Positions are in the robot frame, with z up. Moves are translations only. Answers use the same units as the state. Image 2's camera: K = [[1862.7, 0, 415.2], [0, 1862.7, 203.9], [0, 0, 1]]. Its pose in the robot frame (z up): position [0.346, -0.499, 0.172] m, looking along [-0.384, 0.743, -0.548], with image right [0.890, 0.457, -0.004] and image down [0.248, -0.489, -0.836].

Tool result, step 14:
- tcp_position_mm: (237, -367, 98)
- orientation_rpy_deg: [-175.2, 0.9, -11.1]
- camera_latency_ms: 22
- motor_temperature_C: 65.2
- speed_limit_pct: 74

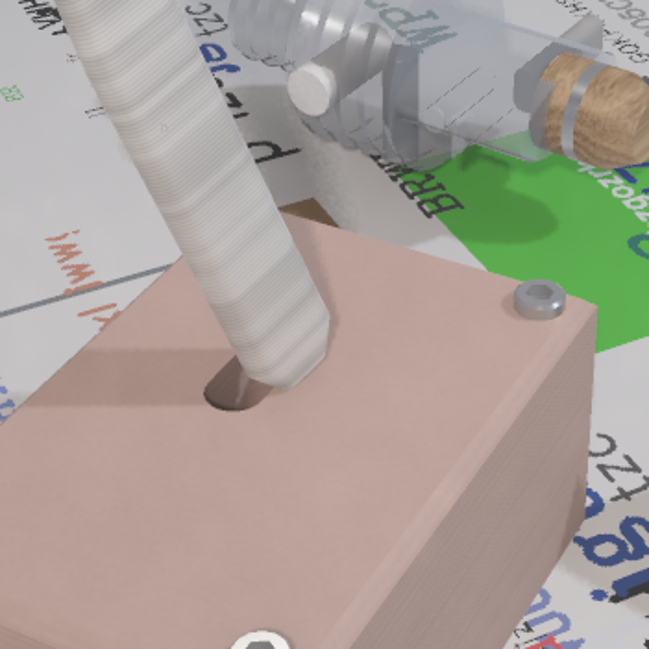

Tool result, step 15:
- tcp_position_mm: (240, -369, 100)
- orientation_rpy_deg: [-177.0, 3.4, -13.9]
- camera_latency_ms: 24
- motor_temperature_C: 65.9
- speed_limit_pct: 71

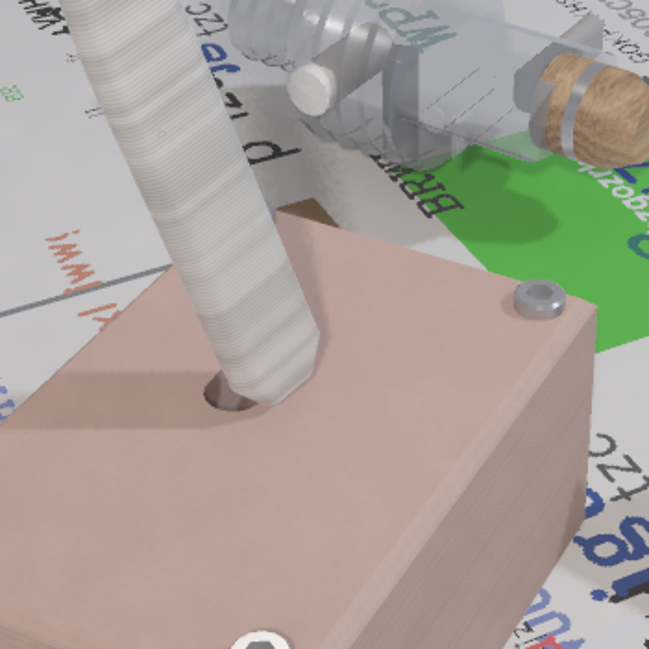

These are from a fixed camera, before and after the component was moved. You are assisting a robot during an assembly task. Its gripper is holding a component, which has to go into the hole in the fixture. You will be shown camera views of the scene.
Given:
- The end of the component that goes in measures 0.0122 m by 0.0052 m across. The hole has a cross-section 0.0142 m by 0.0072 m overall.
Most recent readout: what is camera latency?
24 ms

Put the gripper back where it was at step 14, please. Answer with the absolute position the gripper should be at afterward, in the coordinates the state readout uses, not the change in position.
(237, -367, 98)

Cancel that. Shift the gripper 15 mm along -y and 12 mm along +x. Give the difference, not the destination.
(12, -15, 0)
